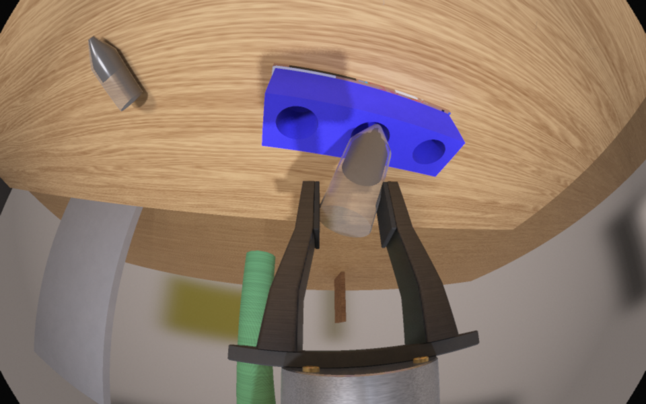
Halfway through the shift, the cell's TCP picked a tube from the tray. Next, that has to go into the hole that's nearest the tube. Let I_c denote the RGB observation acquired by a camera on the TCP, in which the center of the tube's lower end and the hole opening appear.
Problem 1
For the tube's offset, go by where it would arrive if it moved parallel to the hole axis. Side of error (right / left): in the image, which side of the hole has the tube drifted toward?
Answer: Right
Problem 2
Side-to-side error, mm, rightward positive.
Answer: 6 mm
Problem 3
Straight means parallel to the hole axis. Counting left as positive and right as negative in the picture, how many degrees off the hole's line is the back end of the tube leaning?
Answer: 19°
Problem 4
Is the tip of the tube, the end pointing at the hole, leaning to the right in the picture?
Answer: Yes
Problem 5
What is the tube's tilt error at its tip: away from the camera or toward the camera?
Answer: The tip is off by 7° away from the camera.
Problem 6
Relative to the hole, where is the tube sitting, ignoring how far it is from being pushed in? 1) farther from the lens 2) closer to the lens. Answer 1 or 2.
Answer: 2
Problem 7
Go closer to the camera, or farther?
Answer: Farther.
